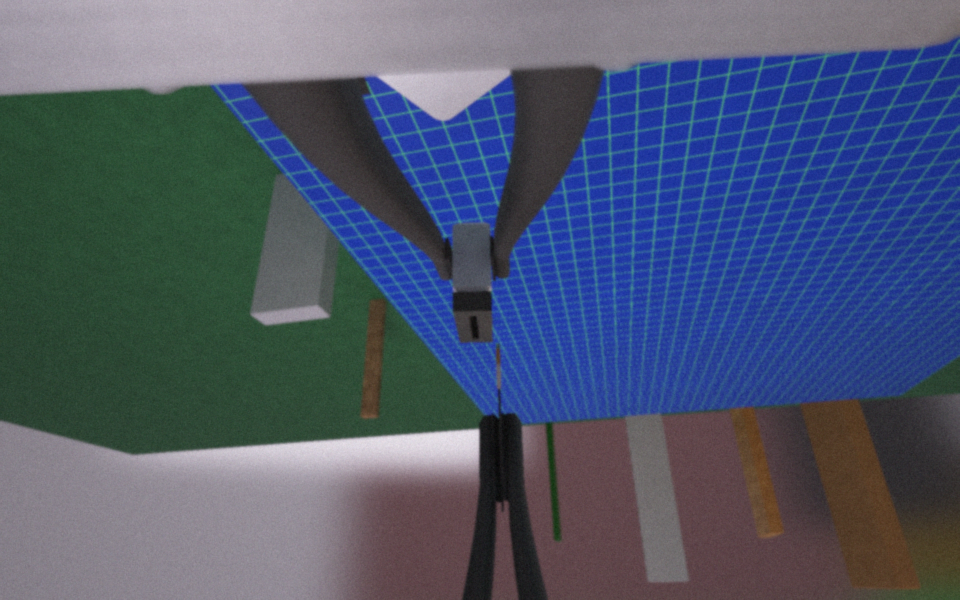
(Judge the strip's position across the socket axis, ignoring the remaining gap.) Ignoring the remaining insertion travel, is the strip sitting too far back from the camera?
Yes.
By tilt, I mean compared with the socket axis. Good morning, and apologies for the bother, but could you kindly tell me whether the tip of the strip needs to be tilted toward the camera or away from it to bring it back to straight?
Away
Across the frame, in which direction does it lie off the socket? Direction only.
right
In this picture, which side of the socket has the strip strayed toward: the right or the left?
It has strayed toward the right.
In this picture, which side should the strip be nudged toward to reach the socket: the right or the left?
It should be nudged toward the left.
